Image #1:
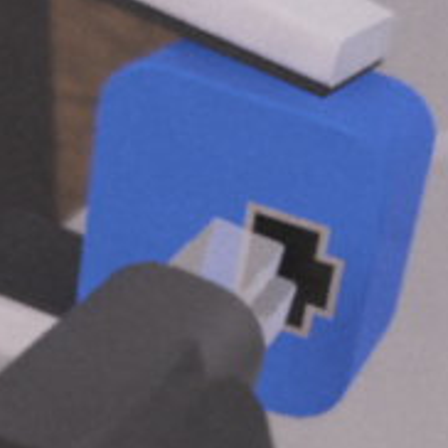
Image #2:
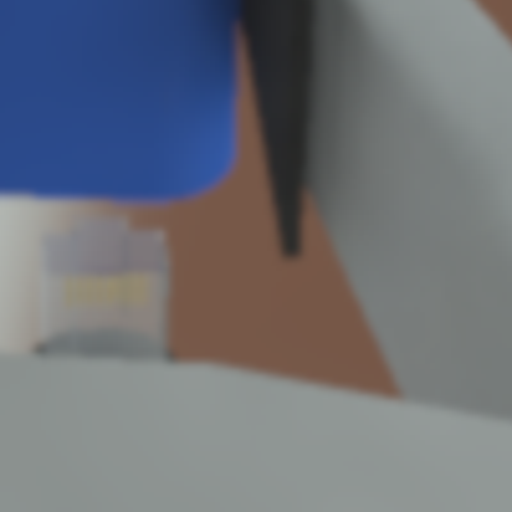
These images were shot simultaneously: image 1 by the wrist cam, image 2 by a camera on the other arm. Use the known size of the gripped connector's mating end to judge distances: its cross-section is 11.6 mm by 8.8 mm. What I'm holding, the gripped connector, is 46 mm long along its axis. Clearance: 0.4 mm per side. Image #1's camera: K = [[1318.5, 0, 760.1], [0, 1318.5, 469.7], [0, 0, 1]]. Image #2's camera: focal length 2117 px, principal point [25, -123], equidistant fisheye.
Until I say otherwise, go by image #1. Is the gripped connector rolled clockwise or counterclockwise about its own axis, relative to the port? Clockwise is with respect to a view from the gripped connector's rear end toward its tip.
clockwise

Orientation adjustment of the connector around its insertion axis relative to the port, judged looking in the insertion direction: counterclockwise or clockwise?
counterclockwise

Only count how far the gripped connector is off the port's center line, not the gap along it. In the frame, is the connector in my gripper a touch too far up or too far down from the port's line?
up

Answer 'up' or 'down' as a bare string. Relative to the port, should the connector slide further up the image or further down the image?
down

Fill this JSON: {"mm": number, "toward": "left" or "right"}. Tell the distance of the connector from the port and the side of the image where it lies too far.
{"mm": 4, "toward": "right"}

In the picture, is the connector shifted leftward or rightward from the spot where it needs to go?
It's shifted rightward.
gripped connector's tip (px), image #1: [235, 282]
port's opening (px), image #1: [279, 271]
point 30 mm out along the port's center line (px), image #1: [175, 381]
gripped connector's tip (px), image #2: [104, 249]
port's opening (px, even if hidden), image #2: [21, 64]
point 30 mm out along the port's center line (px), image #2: [27, 332]
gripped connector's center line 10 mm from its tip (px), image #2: [103, 332]
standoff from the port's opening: 21 mm
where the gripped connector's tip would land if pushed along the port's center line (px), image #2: [104, 59]
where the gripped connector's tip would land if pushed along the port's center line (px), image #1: [300, 216]
